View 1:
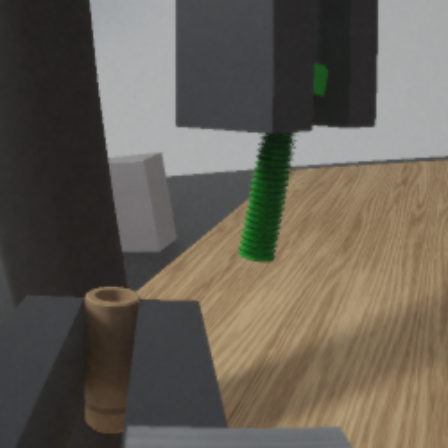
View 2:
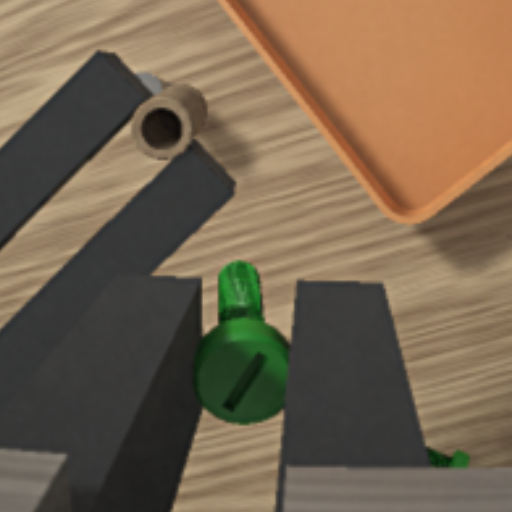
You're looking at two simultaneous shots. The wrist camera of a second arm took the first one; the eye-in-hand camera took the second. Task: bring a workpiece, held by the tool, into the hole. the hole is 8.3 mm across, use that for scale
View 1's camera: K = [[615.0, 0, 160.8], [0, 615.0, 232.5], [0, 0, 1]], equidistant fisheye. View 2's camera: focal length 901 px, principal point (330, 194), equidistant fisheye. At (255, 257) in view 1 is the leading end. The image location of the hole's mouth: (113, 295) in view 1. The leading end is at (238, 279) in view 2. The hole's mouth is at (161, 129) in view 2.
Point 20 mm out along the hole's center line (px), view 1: (116, 207)
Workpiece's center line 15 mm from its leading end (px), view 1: (269, 186)
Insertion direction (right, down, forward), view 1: [-0.05, 0.97, 0.24]
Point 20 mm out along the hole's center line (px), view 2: (145, 144)
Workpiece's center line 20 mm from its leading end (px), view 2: (241, 323)
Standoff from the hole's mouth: 12.3 mm
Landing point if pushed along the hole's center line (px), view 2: (242, 261)
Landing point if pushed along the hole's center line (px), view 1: (250, 312)
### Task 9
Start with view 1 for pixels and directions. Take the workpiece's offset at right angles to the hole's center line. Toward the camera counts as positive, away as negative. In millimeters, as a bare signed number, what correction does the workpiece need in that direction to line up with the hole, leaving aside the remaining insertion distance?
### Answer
-5.3
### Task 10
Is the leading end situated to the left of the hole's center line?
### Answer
No
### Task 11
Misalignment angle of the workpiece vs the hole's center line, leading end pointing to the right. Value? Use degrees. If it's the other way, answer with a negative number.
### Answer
-6
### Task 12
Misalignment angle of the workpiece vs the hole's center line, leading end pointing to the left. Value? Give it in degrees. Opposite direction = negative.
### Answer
6
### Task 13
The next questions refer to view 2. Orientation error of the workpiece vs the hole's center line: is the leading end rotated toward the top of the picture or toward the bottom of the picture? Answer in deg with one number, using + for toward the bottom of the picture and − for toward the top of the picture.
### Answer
-4
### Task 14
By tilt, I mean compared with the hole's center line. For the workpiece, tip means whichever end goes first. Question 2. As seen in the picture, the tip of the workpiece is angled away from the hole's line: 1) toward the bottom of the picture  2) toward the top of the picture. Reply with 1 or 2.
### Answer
2
